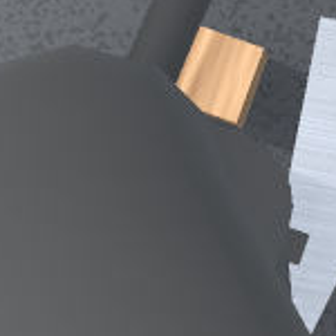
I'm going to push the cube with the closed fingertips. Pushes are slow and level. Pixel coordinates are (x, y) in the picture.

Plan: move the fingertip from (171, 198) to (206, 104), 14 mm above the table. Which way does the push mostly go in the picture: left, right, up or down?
up

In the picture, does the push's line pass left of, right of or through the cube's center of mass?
Through it

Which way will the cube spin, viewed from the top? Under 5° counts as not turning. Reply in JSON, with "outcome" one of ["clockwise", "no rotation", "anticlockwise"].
{"outcome": "no rotation"}
